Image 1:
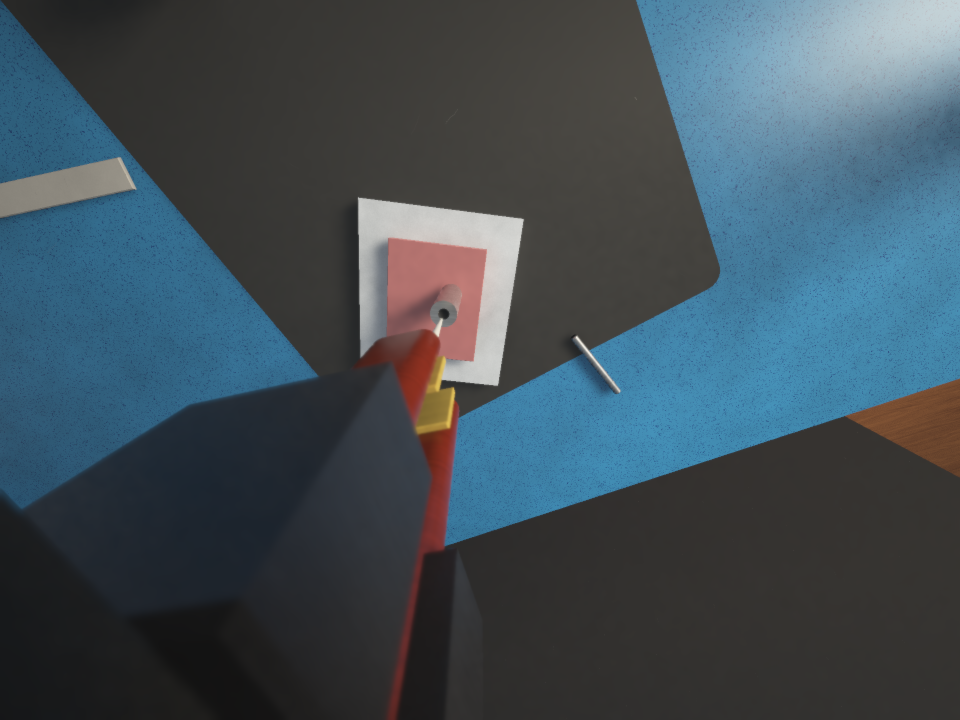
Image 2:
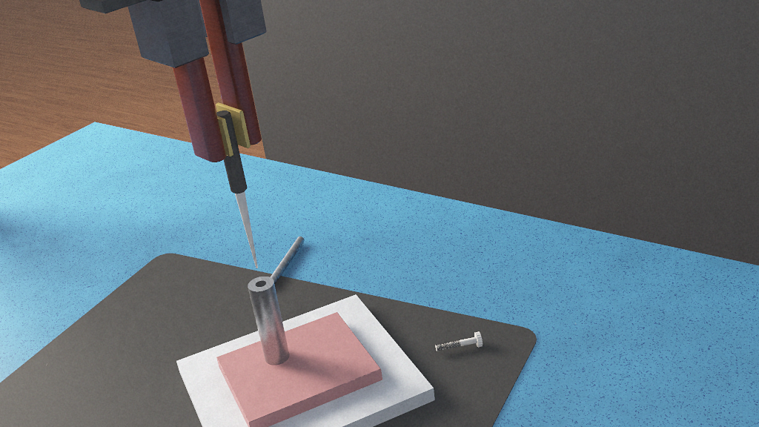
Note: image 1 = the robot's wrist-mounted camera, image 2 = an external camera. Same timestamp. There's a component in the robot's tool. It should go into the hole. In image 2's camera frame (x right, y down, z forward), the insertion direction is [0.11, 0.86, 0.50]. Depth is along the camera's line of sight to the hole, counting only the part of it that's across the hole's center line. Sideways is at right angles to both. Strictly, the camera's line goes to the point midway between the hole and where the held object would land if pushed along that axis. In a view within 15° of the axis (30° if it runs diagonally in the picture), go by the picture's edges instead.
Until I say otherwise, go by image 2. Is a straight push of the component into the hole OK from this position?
Yes. It's lined up and straight, so guide it straight in.
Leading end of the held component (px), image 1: (441, 319)
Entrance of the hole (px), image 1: (443, 314)
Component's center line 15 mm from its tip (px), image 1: (438, 327)
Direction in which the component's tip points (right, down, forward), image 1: [0.01, -0.37, 0.93]
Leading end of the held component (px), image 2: (256, 267)
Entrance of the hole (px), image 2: (260, 283)
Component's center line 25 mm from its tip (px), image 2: (248, 231)
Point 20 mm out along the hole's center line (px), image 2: (254, 255)
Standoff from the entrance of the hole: 11.5 mm
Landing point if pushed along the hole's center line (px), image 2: (260, 283)
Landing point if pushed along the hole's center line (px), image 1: (443, 313)
